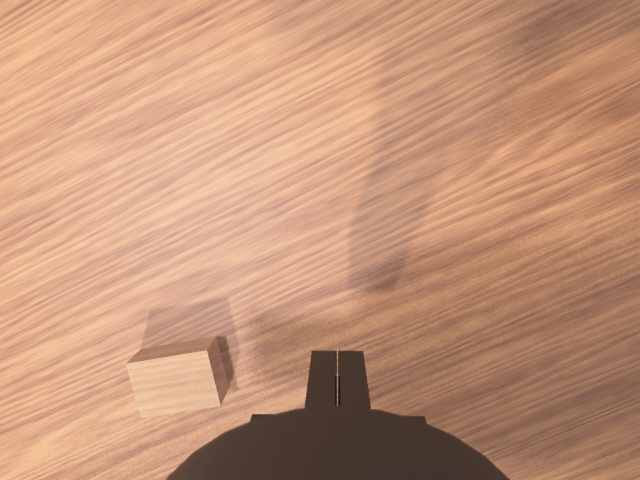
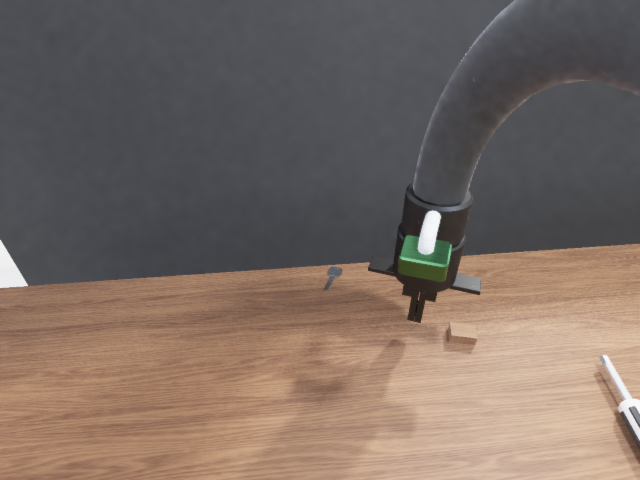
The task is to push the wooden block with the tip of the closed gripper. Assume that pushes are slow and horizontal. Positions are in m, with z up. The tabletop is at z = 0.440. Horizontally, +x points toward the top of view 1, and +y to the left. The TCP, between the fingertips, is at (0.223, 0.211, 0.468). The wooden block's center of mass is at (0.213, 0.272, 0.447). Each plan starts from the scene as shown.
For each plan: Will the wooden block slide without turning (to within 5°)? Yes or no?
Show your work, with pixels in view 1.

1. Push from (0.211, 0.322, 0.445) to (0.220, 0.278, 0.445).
Center of mass: (179, 376)
Path: (57, 374) to (164, 356)
Looking along the push, its line passes 0.008 m left of the center of mass.
Pushing on the left turns it clockwise.
Answer: No

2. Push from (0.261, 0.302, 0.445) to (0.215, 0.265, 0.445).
Center of mass: (179, 376)
Path: (93, 252) to (200, 369)
Looking along the push, its line passes 0.007 m left of the center of mass.
Pushing on the left turns it clockwise.
Answer: No

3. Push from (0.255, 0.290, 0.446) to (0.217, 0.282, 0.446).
Center of mass: (179, 376)
Path: (127, 268) to (153, 364)
Looking along the push, its line passes 0.009 m right of the center of mass.
Pushing on the right turns it counterclockwise.
Answer: No
